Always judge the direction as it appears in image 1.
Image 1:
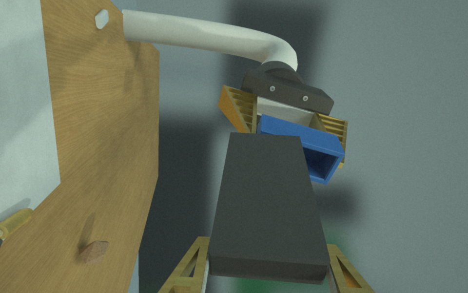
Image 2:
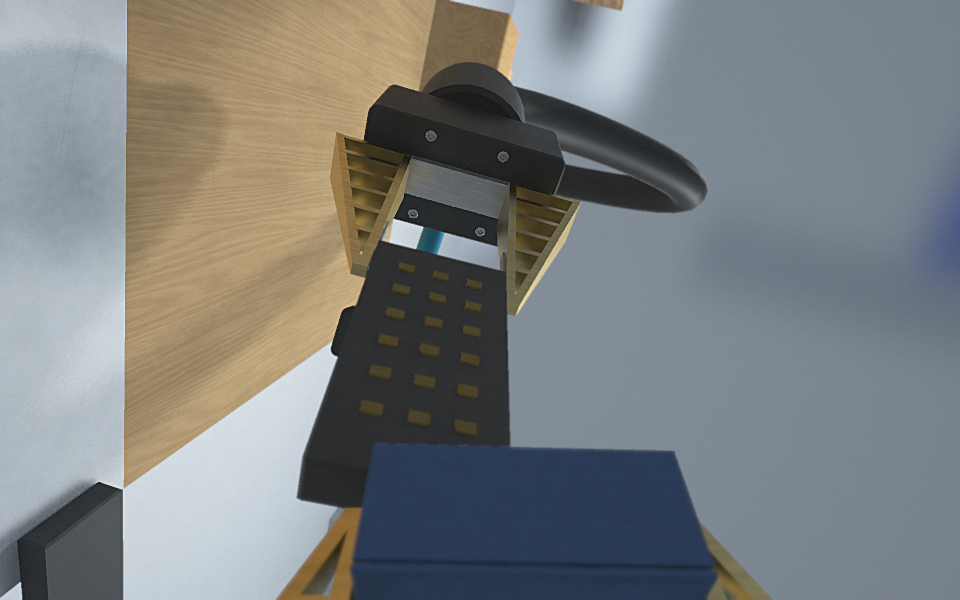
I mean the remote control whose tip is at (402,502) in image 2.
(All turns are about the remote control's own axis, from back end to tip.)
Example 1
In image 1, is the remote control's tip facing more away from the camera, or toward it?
away
